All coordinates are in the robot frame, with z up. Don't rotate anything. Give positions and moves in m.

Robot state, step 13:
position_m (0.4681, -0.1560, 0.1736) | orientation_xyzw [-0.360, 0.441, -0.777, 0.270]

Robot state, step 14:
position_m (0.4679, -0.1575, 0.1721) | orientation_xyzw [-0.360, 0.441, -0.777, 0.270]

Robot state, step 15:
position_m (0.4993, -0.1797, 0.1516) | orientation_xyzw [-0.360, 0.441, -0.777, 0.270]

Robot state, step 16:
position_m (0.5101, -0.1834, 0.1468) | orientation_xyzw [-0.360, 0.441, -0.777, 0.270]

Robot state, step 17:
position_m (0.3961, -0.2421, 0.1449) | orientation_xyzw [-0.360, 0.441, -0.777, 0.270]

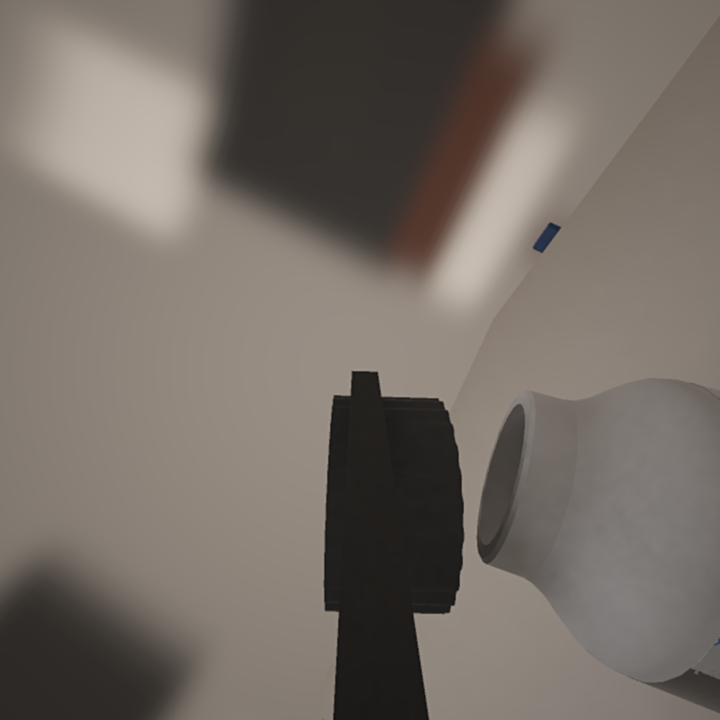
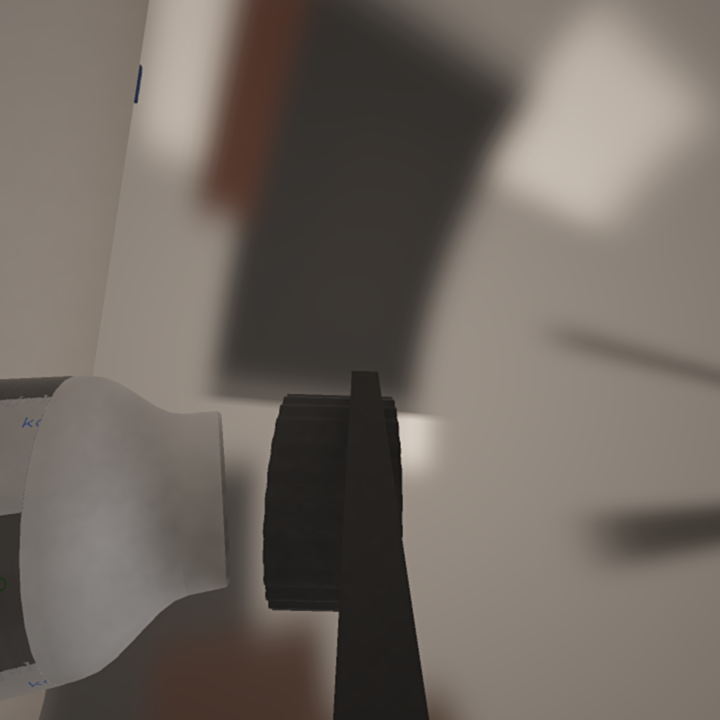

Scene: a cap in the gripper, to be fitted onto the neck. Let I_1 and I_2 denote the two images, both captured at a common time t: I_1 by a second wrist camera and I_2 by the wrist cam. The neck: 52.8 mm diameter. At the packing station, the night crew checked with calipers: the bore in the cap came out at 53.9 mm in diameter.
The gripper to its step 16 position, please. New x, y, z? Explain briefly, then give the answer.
Now at (0.3961, -0.2421, 0.1449)
Move by (0.1140, 0.0587, 0.0019)
x: 0.3961 + 0.1140 = 0.5101
y: -0.2421 + 0.0587 = -0.1834
z: 0.1449 + 0.0019 = 0.1468
=> (0.5101, -0.1834, 0.1468)

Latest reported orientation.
[-0.360, 0.441, -0.777, 0.270]

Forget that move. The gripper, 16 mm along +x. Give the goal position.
(0.4121, -0.2421, 0.1449)
